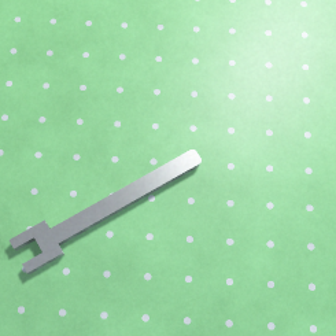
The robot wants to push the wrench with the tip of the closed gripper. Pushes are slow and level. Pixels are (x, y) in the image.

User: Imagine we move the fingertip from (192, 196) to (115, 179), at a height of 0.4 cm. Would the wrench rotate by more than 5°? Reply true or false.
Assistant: true

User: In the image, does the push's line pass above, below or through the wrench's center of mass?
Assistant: Above it

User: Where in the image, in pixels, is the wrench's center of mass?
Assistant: (102, 210)

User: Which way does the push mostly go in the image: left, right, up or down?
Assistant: left
